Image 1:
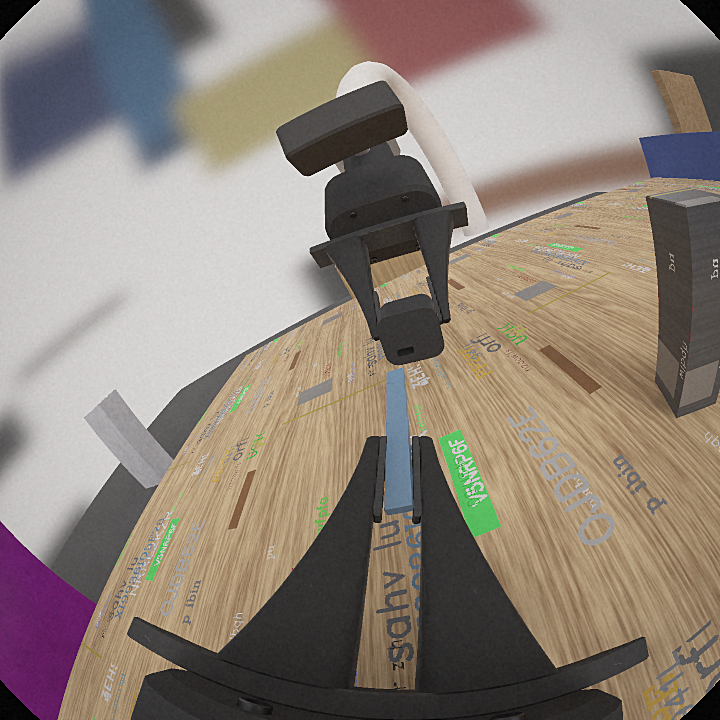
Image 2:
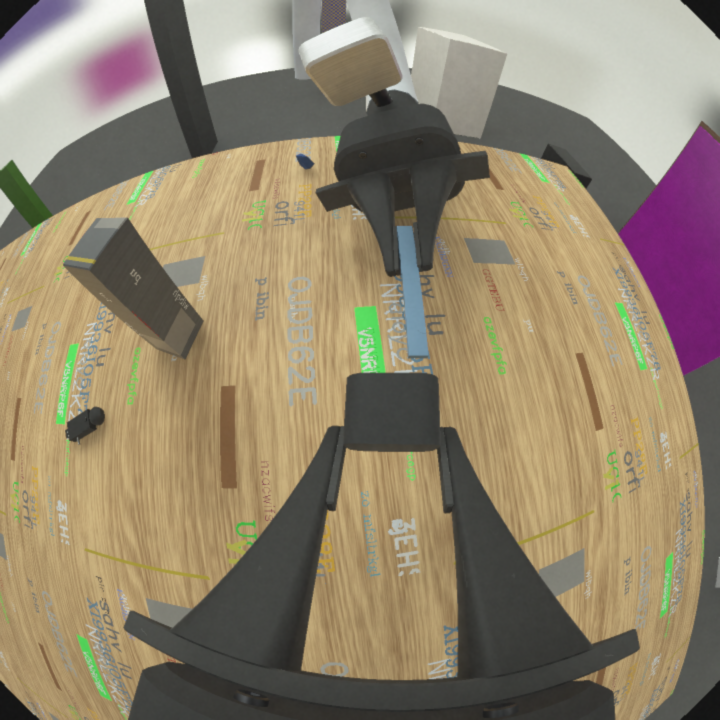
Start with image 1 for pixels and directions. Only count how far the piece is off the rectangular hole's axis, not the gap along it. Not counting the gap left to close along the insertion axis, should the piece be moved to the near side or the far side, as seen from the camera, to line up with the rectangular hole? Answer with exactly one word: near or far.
near
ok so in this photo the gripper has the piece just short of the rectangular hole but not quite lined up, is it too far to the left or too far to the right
too far to the left
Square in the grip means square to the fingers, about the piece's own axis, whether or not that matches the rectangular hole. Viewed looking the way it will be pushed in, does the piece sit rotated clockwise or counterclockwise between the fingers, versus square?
counterclockwise
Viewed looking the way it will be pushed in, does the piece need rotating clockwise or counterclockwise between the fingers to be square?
clockwise
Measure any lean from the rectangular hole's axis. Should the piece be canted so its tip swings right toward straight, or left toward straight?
Right
